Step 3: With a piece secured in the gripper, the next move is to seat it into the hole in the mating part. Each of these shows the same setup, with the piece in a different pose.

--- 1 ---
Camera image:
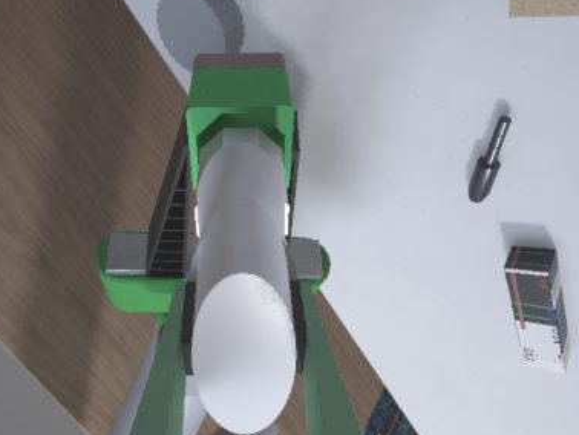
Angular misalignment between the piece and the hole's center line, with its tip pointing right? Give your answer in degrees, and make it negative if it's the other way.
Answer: 0

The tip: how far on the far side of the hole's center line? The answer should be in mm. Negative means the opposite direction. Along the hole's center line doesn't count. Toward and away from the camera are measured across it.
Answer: 0.0
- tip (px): (240, 159)
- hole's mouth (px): (240, 151)
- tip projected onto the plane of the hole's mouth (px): (240, 151)

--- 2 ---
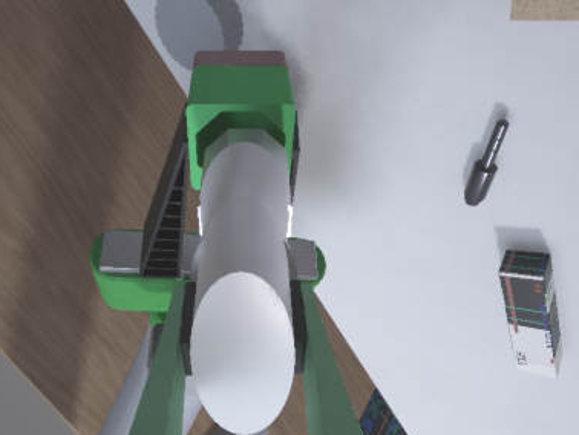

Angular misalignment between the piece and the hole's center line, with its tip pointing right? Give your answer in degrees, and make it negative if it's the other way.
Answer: 1

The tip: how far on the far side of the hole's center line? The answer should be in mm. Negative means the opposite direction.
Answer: 1.8
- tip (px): (245, 160)
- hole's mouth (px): (240, 150)
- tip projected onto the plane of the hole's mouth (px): (245, 154)

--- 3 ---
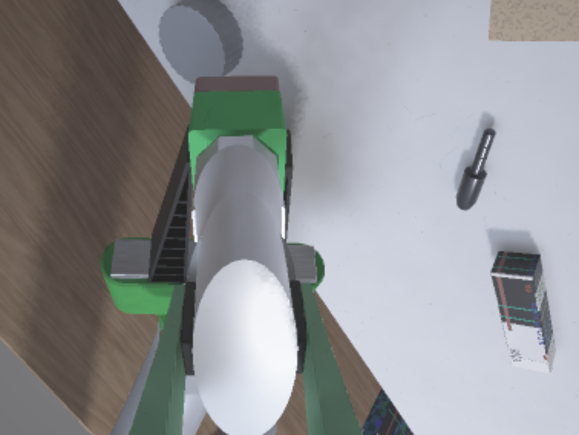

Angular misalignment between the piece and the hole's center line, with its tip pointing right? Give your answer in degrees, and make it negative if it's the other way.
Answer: -1

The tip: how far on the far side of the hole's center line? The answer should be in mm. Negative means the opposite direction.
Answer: -9.3
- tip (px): (236, 168)
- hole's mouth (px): (238, 169)
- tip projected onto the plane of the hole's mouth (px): (236, 147)

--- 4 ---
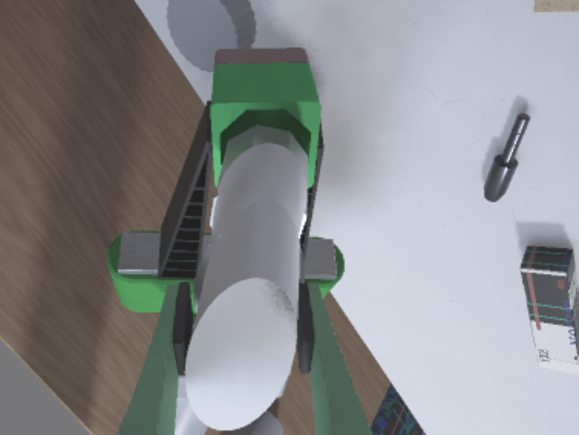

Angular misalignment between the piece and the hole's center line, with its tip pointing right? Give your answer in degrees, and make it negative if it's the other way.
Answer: 7

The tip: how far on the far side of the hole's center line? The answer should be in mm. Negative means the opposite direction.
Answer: 2.3
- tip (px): (265, 159)
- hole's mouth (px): (265, 148)
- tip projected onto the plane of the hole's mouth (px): (265, 154)
